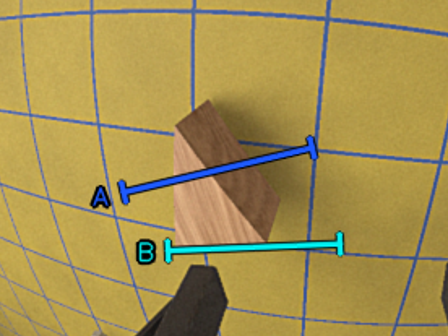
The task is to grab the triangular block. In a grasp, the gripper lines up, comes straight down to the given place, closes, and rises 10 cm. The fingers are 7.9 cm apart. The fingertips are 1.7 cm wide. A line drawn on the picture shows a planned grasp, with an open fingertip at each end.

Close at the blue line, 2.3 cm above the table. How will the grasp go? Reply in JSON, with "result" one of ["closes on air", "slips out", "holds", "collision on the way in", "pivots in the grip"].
{"result": "holds"}
